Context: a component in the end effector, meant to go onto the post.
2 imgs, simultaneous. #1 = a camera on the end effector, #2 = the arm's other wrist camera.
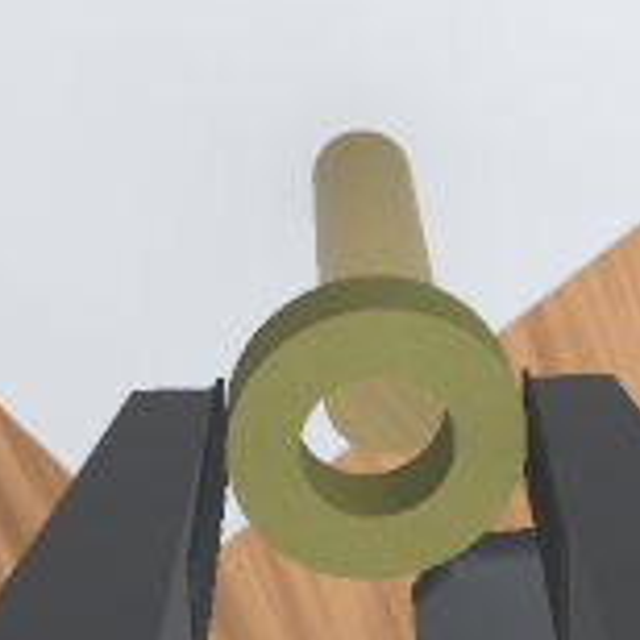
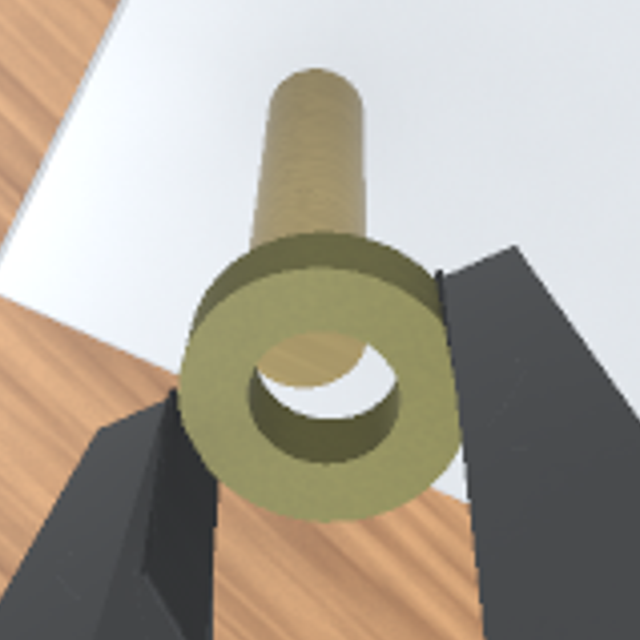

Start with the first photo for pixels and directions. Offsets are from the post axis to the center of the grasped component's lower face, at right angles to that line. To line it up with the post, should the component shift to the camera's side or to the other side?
the other side
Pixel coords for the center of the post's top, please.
(390, 395)
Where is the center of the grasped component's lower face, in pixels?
(370, 406)
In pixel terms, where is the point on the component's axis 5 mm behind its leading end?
(375, 436)
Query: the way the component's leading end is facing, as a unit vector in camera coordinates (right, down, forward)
[-0.10, -0.25, 0.96]
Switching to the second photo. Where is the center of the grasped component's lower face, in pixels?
(327, 356)
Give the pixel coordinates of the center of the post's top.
(303, 331)
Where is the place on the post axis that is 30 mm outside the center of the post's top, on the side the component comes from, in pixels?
(291, 535)
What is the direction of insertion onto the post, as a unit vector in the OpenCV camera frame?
[0.02, -0.27, 0.96]
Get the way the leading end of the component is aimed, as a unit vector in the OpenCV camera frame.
[0.06, -0.29, 0.95]
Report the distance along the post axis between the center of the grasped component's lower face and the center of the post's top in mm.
4.0 mm
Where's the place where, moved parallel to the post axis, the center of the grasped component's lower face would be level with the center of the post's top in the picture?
(328, 333)
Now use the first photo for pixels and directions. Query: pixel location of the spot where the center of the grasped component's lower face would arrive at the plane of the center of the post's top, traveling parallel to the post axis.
(367, 384)
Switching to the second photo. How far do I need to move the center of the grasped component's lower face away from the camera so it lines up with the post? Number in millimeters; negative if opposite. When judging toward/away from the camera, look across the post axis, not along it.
-0.1
